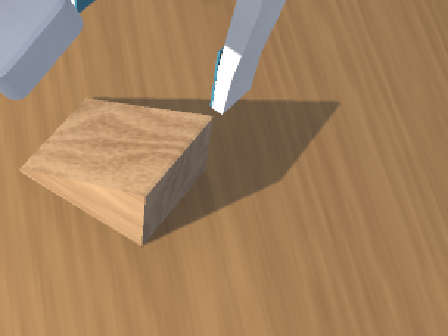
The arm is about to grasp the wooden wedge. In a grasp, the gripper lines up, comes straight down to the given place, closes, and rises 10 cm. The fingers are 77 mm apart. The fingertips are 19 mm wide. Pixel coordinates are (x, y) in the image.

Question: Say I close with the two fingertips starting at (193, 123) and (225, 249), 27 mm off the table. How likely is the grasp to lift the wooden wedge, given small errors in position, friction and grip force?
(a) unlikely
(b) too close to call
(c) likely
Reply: a
